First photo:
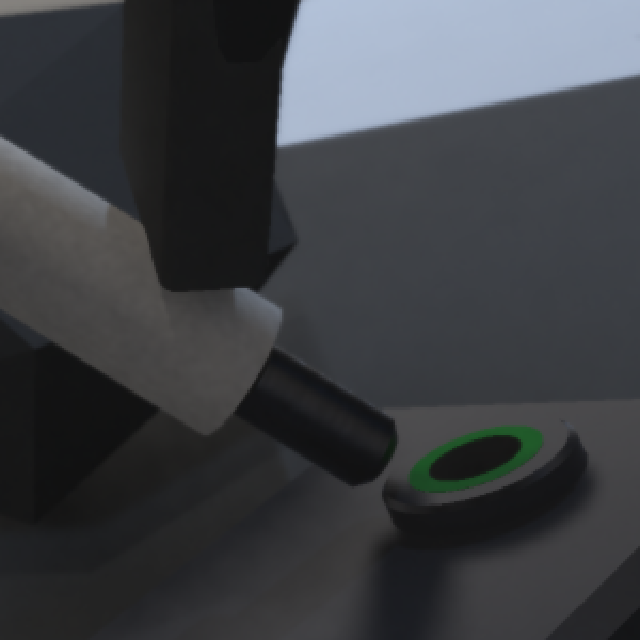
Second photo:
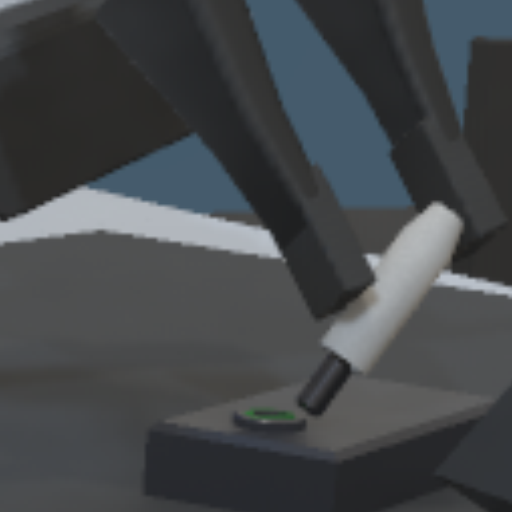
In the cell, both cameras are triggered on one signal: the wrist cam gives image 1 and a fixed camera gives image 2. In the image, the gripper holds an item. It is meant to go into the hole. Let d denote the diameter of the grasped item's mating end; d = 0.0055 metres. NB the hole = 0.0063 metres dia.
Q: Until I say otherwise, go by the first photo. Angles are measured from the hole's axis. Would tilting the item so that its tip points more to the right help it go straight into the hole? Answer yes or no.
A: no
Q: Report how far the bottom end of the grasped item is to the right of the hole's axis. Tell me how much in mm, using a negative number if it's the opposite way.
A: -5.6
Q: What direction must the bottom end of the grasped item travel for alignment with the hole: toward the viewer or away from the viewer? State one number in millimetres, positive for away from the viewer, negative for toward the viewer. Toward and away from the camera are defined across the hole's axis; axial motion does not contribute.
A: -2.6
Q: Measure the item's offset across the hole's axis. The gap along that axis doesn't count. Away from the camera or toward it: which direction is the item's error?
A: Away from the camera.
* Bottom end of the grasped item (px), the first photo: [381, 458]
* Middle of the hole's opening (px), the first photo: [475, 458]
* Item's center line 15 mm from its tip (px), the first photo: [190, 339]
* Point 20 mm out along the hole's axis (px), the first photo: [350, 181]
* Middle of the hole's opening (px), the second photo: [270, 414]
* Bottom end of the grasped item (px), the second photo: [305, 410]
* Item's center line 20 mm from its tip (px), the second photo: [372, 318]
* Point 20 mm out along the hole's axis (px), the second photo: [279, 302]
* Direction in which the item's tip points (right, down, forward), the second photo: [-0.58, 0.80, -0.16]
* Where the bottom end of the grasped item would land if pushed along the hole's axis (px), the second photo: [305, 417]
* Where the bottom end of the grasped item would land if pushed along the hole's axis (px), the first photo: [388, 474]
